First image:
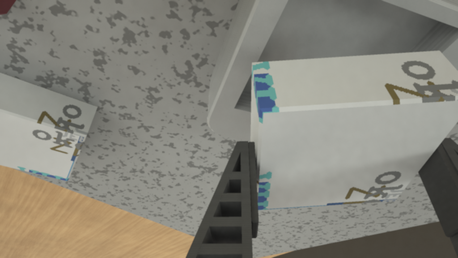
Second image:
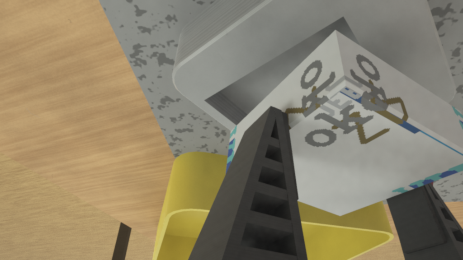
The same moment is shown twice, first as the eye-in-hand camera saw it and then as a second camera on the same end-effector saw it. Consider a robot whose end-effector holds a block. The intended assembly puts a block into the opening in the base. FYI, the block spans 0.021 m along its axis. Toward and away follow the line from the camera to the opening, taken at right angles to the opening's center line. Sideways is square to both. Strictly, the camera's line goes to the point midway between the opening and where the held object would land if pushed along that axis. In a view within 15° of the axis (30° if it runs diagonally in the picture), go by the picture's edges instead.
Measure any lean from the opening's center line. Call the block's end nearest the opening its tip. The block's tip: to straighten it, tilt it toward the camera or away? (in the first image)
Toward, by 2°.
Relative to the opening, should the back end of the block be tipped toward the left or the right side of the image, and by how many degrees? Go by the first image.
Toward the left side, 5 degrees
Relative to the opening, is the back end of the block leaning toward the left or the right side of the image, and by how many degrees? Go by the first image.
Toward the right side, 5 degrees
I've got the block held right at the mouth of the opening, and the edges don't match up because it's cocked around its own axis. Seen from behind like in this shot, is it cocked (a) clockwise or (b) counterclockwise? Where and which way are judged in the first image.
b
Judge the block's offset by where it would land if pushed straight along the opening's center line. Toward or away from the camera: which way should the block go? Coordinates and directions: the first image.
Toward the camera
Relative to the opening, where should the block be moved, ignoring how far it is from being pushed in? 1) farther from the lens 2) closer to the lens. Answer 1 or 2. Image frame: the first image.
2
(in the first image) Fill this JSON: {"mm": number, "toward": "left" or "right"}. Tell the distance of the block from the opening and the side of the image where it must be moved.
{"mm": 6.9, "toward": "right"}
